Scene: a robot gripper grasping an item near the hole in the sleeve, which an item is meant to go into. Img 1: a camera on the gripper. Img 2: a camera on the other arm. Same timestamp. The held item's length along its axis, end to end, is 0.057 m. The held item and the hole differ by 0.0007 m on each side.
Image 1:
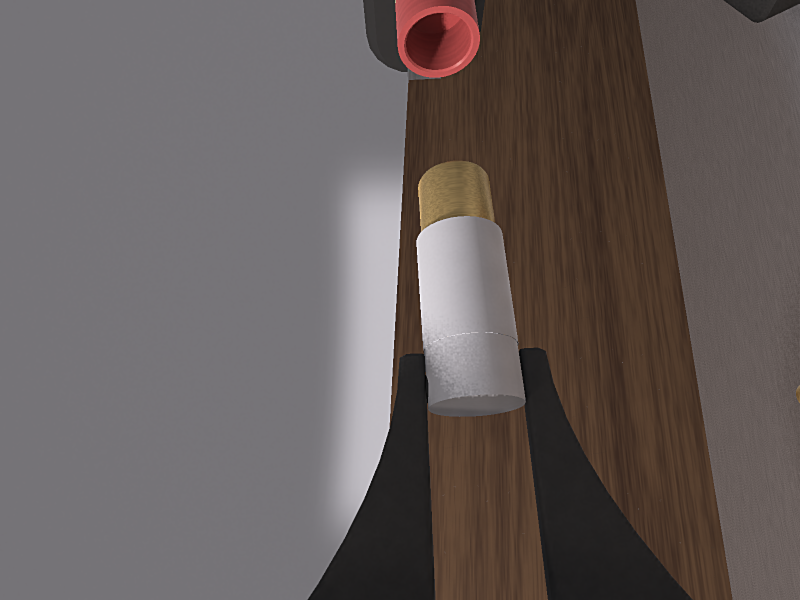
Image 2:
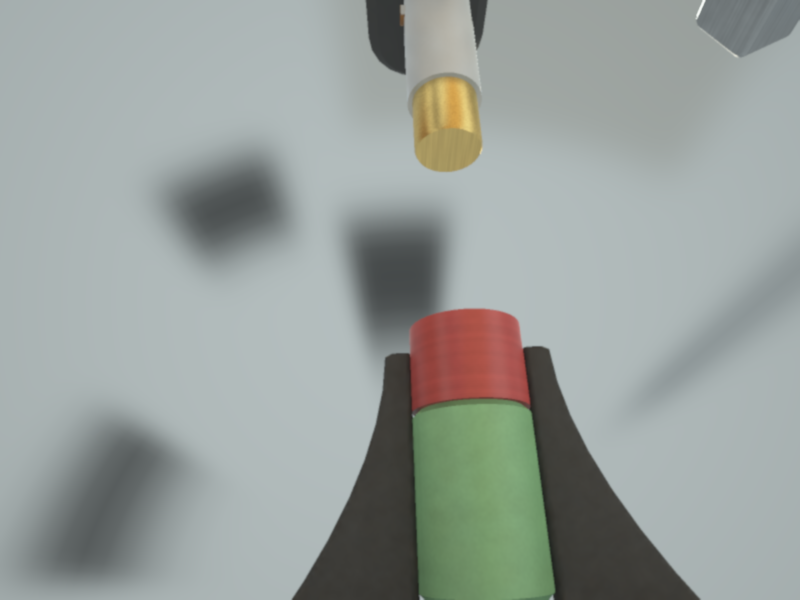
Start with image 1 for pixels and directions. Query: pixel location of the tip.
(453, 182)
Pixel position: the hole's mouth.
(438, 44)
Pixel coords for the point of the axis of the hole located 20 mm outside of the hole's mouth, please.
(443, 94)
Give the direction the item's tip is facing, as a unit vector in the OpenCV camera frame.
[-0.04, -0.91, 0.42]
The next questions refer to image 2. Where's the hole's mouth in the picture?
(463, 330)
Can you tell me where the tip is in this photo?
(448, 151)
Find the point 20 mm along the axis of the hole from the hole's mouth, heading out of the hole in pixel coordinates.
(457, 251)
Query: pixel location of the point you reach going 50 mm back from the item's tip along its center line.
(437, 20)
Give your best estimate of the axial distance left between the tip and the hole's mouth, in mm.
50.1 mm
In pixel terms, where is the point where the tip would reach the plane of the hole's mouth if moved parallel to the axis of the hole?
(463, 330)
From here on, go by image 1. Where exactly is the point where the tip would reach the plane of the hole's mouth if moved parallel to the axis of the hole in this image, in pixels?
(438, 44)
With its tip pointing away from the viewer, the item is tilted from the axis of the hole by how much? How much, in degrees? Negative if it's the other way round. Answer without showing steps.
0
